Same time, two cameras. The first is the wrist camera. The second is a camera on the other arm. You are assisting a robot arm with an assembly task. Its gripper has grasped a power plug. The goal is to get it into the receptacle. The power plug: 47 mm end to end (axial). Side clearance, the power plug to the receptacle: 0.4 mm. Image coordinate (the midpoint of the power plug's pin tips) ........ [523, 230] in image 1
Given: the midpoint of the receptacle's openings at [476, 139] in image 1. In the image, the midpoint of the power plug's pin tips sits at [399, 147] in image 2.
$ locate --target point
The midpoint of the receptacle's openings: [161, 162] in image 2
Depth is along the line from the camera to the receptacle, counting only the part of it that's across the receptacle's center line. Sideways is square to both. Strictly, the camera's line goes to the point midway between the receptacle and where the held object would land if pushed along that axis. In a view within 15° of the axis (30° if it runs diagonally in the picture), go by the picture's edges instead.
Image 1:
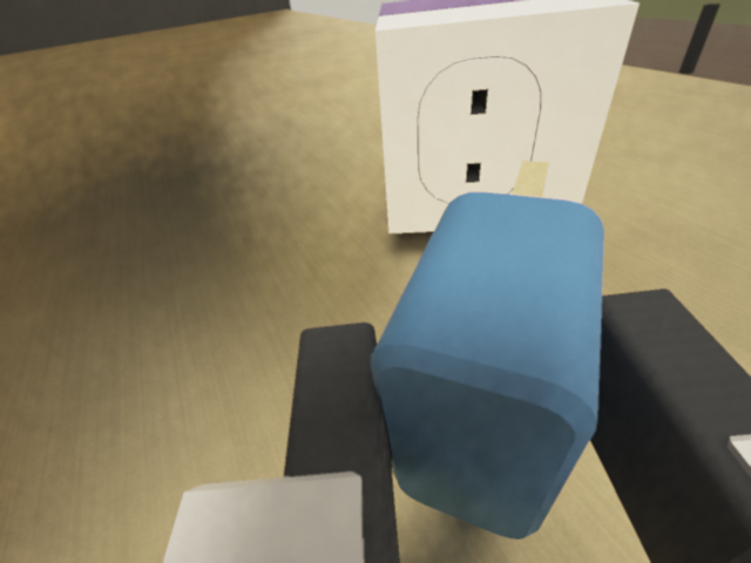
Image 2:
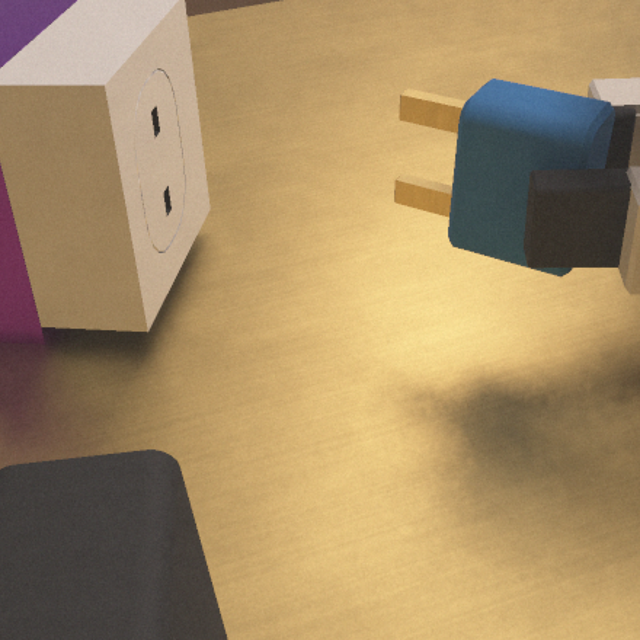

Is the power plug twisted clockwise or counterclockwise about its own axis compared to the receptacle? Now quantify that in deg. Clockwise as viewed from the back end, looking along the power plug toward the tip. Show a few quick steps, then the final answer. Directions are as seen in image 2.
Across its tip, its midline runs from [396, 198] to [403, 91]
Matched to the receptacle, that would run from [395, 199] to [403, 90]
So it's rolled about 1° counterclockwise
=> 1° counterclockwise

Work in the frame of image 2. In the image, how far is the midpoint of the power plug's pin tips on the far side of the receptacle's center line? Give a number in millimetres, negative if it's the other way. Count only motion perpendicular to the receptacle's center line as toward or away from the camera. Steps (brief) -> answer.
Image 2: tip at [399, 147], receptacle at [161, 162]
Image 1: tip at [523, 230], receptacle at [476, 139]
Let g be the gap along the axis, d the offset away from image 2's camera, and s the offset downward in image 2
s ≈ -4.5 mm
In image 2 it looks 56.9 mm out along the axis: 0.95 g + 0.3 d = 56.9
In image 1 it looks 1.6 mm across the axis (right is positive): 0.64 d - 0.76 s = 1.6
Solving: g = 60.8 mm, d = -2.8 mm
=> -2.8

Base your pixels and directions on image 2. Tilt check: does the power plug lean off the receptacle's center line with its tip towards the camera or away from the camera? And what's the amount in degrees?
17° away

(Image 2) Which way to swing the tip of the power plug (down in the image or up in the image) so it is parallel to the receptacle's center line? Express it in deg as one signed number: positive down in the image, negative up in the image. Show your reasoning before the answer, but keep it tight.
Tip at [399, 147]
30 mm back along its center line: [518, 175]
If it were straight, that would be at [527, 148]
The difference has a component of 27.4 px down in the image
At about 4.39 px/mm, that's 27.4 / 4.39 = 6.2 mm
Its back end leans asin(6.2 / 30) = 12° that way, so its tip points up in the image
=> 12

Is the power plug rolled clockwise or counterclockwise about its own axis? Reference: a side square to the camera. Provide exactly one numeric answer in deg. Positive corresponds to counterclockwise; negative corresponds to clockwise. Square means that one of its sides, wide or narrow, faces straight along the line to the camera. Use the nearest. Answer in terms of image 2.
28

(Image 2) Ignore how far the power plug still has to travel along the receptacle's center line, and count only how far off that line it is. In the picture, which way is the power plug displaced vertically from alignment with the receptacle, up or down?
Up

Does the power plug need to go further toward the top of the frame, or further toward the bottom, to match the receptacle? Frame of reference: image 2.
Further toward the bottom

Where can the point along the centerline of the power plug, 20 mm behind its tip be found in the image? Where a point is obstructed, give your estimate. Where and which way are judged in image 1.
[504, 305]

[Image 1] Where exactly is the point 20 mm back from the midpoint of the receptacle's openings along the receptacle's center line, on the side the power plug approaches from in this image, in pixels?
[487, 166]

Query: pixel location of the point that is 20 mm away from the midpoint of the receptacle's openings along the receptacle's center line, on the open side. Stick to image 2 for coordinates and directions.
[237, 163]

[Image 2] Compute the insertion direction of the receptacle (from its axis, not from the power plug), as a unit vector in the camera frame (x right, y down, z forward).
[-0.98, -0.05, 0.19]

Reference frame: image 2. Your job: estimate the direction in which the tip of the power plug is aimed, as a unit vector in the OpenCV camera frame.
[-0.86, -0.30, 0.42]

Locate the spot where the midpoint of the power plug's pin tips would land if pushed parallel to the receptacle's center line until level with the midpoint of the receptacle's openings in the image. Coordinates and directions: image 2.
[158, 144]

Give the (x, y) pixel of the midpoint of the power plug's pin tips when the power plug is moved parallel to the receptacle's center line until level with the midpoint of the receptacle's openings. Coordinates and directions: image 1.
[475, 122]
